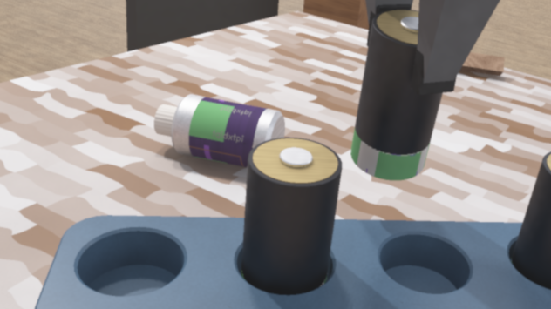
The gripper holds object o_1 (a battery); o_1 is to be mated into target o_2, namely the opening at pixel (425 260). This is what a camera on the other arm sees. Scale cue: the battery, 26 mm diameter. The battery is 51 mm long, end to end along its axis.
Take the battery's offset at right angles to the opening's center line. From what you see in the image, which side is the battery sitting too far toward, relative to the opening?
The left
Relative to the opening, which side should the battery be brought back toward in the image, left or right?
Right
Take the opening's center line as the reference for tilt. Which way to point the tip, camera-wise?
Toward the camera.
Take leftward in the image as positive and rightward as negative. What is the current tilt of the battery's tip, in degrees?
2°
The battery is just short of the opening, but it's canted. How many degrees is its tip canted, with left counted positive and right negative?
+2°
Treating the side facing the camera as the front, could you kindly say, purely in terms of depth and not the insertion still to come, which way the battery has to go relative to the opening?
Toward the front
